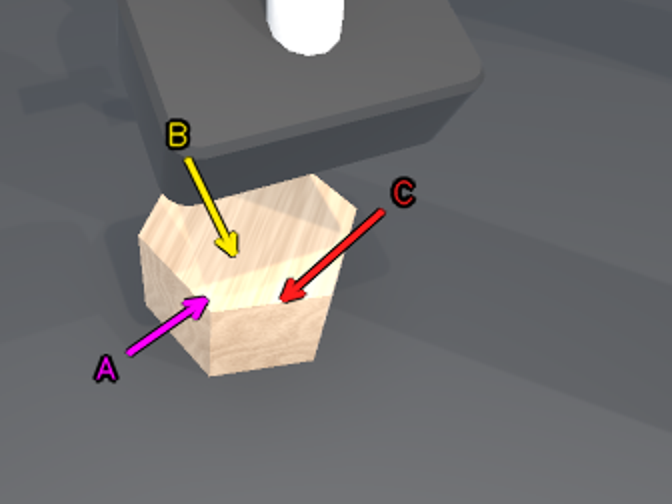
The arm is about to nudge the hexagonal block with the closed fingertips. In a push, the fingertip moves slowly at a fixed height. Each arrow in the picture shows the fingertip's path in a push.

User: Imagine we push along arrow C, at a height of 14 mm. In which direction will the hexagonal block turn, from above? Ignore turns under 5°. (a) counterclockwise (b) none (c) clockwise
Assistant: c
